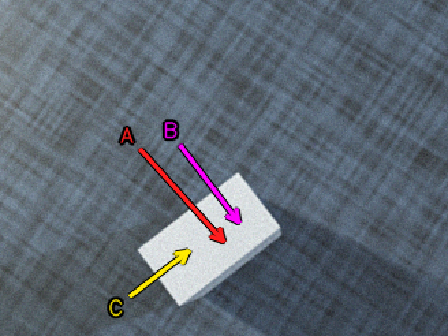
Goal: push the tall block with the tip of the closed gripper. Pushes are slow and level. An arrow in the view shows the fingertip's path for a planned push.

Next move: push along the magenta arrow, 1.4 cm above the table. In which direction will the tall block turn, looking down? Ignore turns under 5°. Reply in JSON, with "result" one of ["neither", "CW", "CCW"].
{"result": "CW"}
